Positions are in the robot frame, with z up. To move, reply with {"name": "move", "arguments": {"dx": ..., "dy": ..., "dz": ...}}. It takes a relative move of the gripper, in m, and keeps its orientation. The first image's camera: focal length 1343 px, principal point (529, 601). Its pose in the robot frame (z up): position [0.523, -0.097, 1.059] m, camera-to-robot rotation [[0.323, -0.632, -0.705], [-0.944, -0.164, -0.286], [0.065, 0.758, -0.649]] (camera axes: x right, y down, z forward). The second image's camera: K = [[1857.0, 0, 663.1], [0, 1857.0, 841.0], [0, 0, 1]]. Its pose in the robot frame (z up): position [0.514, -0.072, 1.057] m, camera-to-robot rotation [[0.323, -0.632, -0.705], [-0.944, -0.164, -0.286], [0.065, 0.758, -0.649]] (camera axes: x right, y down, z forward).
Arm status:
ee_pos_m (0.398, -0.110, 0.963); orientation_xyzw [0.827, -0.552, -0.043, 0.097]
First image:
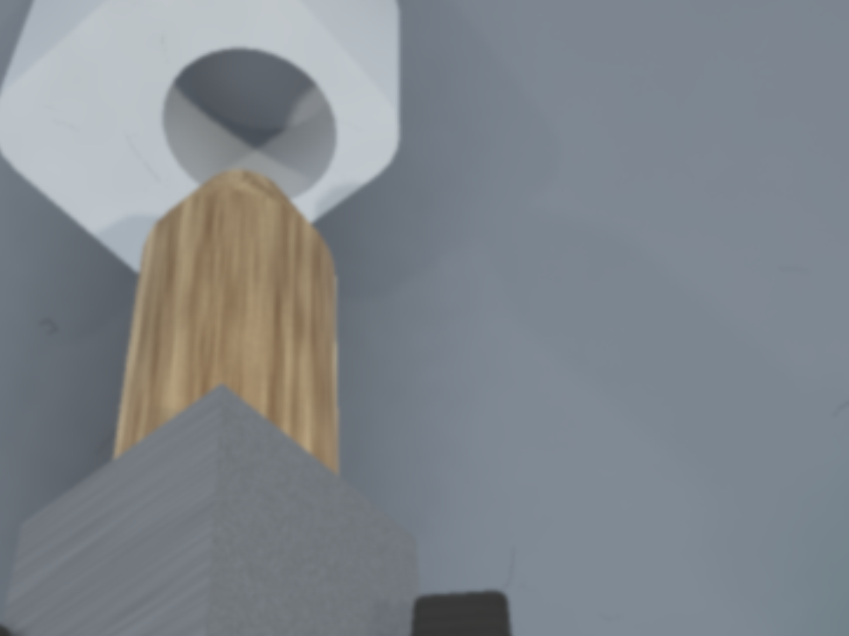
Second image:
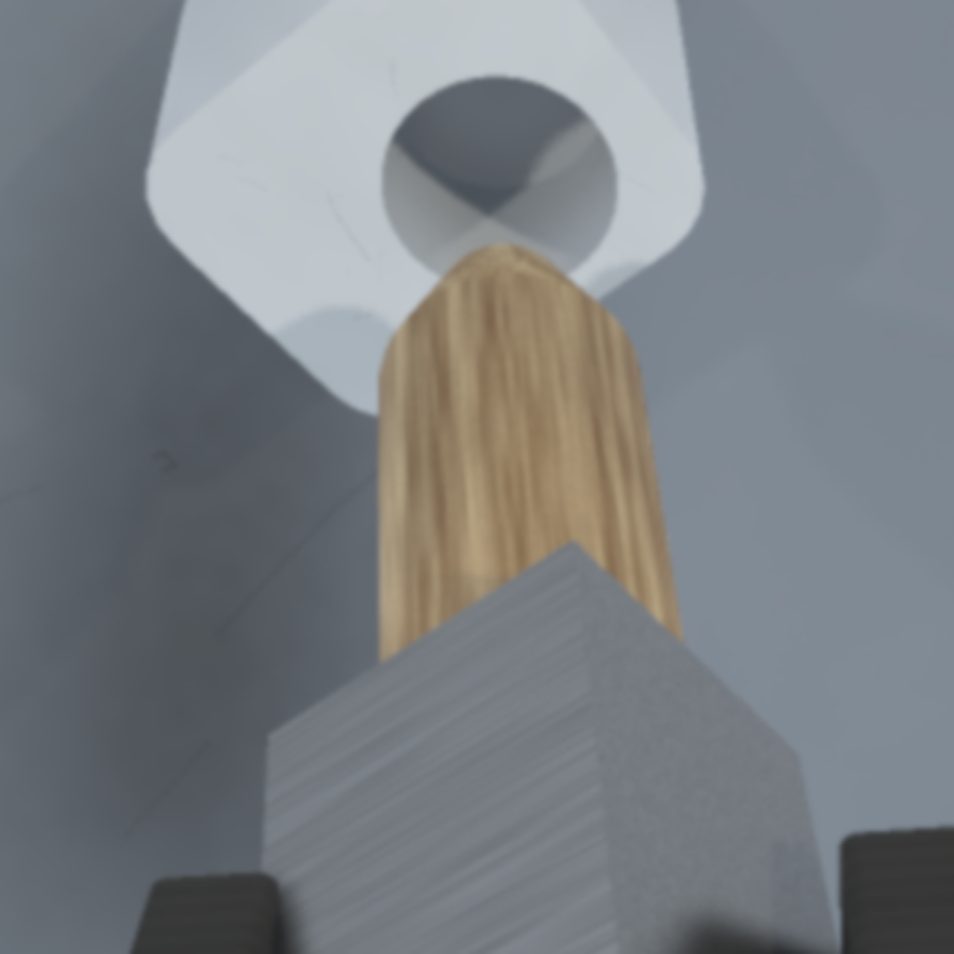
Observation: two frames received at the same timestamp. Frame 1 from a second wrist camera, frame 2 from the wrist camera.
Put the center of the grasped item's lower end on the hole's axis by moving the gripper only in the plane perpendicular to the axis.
{"name": "move", "arguments": {"dx": 0.001, "dy": 0.001, "dz": 0.000}}
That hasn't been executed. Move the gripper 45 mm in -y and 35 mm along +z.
{"name": "move", "arguments": {"dx": 0.000, "dy": -0.045, "dz": 0.035}}
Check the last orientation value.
[0.827, -0.552, -0.043, 0.097]
